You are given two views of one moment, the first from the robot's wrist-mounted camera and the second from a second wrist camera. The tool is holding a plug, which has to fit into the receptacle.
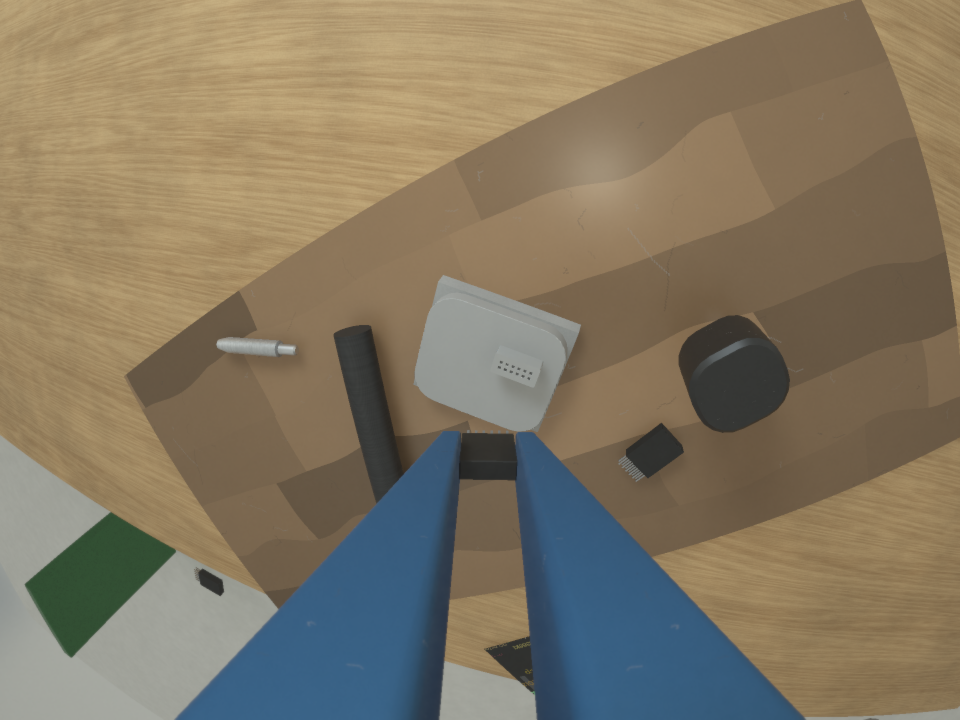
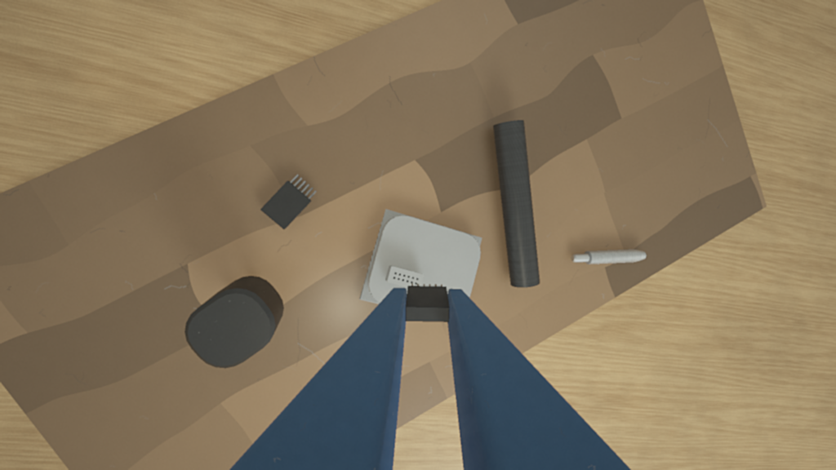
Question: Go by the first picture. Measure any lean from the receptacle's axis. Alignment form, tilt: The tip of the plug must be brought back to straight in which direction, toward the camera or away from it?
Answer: The tip must be brought back 18° toward the camera.
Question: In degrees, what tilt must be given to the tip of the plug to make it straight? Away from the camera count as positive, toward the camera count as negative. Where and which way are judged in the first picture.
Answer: -18°
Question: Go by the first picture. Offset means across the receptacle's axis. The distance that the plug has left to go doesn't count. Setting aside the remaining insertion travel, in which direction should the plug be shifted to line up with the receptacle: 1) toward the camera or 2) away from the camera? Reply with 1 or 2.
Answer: 1
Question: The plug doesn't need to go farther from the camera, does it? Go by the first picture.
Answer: No, it doesn't.
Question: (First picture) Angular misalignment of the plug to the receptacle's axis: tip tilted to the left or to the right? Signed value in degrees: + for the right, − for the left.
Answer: -9
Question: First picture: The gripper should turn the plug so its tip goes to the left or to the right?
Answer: So the tip goes to the right.
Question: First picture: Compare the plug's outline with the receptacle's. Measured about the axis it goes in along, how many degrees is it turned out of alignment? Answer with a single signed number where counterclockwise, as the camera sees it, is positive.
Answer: +16 degrees
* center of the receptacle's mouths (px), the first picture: [515, 370]
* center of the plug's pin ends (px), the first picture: [487, 435]
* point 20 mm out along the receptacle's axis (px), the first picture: [504, 395]
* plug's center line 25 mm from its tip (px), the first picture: [488, 467]
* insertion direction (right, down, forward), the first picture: [0.26, -0.44, 0.86]
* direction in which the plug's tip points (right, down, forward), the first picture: [0.02, -0.23, 0.97]
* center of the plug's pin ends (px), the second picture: [426, 287]
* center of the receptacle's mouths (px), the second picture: [405, 278]
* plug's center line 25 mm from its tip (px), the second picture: [427, 311]
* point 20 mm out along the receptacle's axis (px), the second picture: [413, 282]
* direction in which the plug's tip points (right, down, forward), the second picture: [0.02, -0.23, 0.97]
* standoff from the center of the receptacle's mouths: 45 mm
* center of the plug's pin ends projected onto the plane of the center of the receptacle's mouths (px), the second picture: [406, 277]
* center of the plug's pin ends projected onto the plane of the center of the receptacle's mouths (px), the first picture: [514, 372]
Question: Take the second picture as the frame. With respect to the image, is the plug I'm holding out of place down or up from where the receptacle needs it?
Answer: up
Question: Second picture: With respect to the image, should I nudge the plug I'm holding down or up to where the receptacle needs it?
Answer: down
